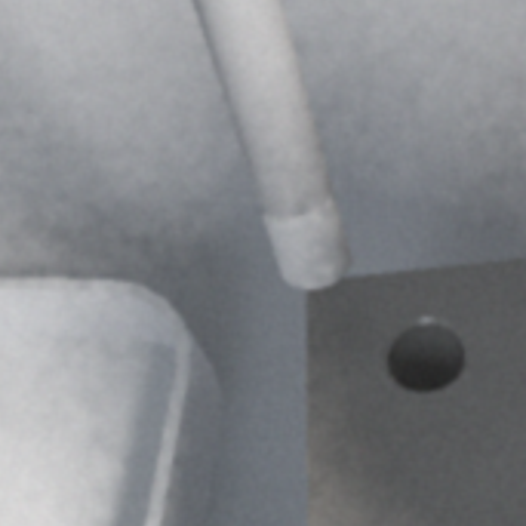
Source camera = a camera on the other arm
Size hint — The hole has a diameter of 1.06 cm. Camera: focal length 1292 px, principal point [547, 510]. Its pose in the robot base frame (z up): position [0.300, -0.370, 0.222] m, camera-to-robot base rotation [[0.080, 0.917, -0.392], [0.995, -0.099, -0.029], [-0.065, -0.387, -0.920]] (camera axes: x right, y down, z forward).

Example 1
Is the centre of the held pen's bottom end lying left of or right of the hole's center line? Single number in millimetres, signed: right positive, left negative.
-9.6

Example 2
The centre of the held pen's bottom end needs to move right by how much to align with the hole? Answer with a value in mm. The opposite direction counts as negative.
9.6

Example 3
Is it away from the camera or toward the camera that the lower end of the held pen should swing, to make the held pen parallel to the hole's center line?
Away

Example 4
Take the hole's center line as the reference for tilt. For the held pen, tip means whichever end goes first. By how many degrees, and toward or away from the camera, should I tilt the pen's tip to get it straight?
16 degrees, away from the camera.

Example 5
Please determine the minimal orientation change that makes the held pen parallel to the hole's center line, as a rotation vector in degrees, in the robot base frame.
[-1, 16, 0]

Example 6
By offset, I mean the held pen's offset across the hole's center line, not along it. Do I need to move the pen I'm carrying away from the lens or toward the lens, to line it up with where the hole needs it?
I need to move it toward the lens.

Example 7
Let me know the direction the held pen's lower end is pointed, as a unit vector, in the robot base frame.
[0.28, 0.01, -0.96]

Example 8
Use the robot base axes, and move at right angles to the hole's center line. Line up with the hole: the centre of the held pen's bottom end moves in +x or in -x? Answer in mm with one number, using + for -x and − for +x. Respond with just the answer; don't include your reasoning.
-10.2
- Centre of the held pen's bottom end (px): [318, 270]
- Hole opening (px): [425, 355]
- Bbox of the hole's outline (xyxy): [386, 321, 464, 389]
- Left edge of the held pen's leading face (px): [291, 278]
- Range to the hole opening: 17.6 cm
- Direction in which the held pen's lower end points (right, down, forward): [0.10, 0.63, 0.77]
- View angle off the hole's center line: 31°
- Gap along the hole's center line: 7.3 mm
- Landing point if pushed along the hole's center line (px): [330, 300]
